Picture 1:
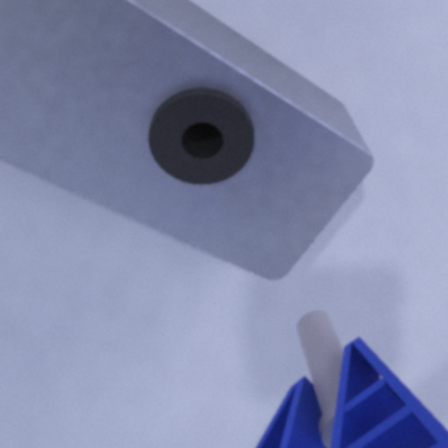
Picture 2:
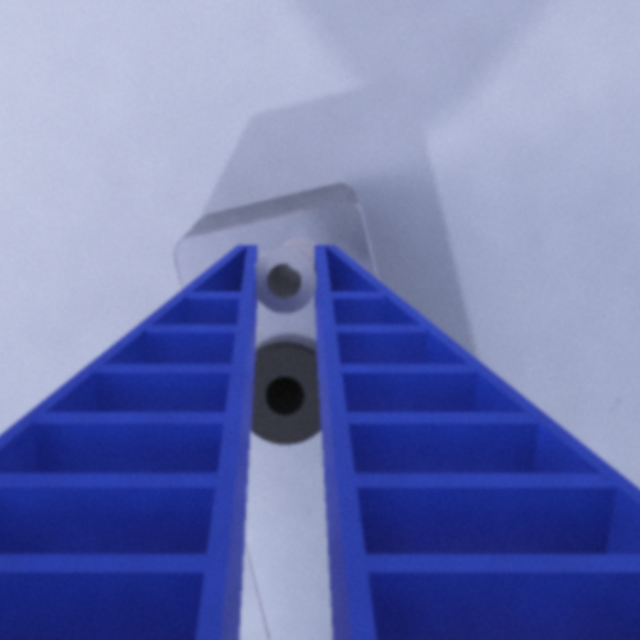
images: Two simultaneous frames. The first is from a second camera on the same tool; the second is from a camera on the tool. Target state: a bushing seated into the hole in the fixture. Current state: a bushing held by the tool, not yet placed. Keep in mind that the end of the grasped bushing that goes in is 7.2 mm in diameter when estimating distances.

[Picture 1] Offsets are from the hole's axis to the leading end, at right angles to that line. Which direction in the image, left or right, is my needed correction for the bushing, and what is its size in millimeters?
Left, 18.3 mm

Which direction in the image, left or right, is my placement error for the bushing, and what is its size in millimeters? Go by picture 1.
Right, 18.3 mm

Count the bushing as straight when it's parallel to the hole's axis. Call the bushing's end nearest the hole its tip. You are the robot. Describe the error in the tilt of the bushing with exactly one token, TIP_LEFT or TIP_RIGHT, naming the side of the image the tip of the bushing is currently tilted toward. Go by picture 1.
TIP_LEFT

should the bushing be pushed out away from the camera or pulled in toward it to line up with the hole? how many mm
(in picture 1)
pulled in toward the camera, 30.6 mm

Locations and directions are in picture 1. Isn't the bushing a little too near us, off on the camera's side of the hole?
No

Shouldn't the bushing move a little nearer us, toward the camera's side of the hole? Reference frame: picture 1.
Yes
